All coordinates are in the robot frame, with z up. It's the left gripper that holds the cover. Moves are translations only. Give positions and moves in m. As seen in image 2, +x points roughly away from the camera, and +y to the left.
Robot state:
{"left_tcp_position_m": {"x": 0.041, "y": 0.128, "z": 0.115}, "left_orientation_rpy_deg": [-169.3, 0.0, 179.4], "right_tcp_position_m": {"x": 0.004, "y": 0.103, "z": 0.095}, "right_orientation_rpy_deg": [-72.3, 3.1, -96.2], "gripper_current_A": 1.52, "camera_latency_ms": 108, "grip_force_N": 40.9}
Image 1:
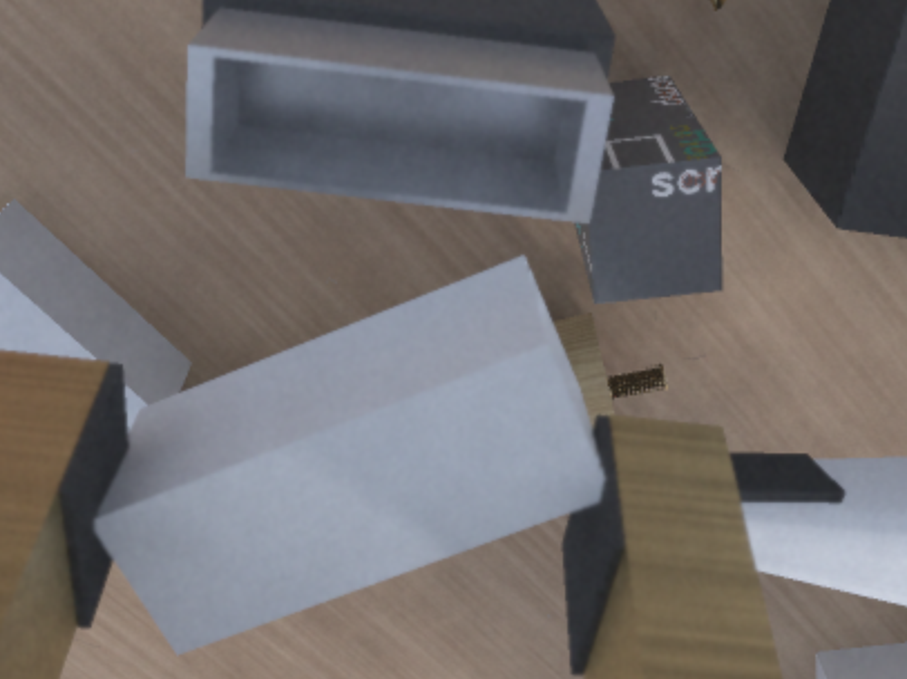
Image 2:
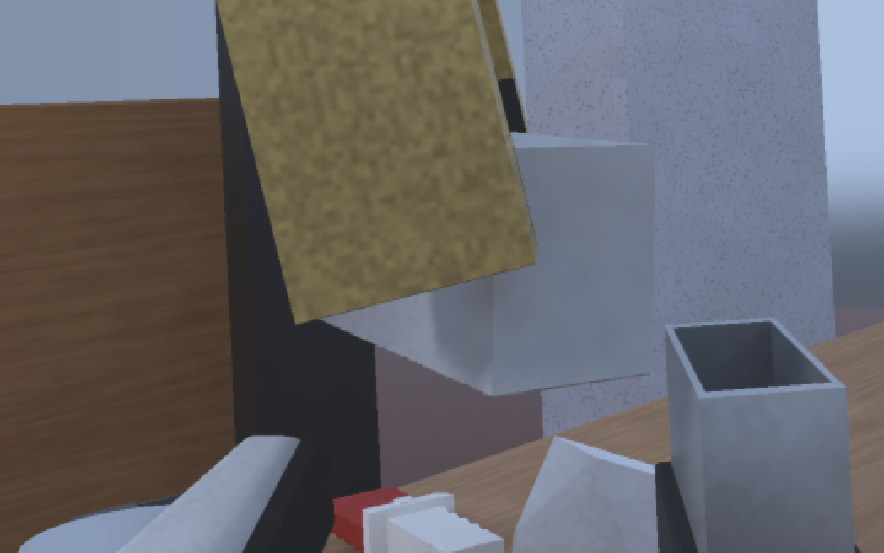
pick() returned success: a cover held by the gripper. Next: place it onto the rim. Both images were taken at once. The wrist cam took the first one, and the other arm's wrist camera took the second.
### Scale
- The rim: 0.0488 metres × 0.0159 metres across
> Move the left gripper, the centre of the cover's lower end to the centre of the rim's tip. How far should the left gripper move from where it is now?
{"x": -0.001, "y": -0.034, "z": -0.003}
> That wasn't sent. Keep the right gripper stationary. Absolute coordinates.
{"x": 0.004, "y": 0.103, "z": 0.095}
